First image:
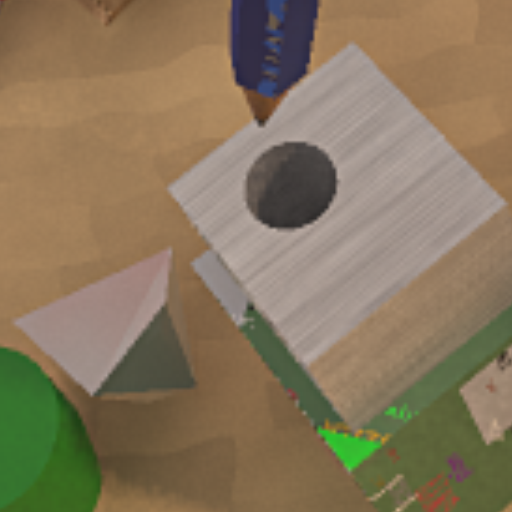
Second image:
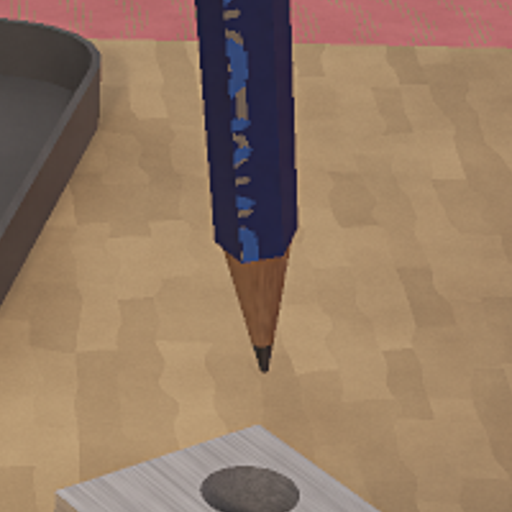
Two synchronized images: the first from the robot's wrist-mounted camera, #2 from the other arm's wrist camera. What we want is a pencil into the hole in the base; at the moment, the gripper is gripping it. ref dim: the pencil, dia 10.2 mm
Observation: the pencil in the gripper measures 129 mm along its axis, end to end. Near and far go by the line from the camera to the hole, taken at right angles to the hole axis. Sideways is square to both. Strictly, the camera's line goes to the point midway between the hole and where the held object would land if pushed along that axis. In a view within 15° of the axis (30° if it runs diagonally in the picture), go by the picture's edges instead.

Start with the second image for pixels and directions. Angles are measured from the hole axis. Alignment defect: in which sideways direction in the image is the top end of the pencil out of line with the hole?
Left

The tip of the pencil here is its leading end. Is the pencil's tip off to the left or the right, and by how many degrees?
The right, 6.5°

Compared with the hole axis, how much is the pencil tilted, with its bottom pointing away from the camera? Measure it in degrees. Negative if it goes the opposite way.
+17.6
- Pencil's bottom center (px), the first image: (261, 123)
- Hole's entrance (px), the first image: (290, 185)
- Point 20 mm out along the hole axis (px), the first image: (253, 121)
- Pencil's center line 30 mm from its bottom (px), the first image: (270, 36)
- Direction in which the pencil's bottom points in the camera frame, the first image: [-0.02, 0.44, 0.90]
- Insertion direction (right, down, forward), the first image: [0.27, 0.54, 0.80]
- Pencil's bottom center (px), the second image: (264, 370)
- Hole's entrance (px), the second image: (249, 492)
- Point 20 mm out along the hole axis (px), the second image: (262, 358)
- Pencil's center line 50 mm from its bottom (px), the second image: (244, 36)
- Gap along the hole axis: 18.8 mm
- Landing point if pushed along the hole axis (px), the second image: (252, 495)
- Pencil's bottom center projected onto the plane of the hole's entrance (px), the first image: (295, 182)
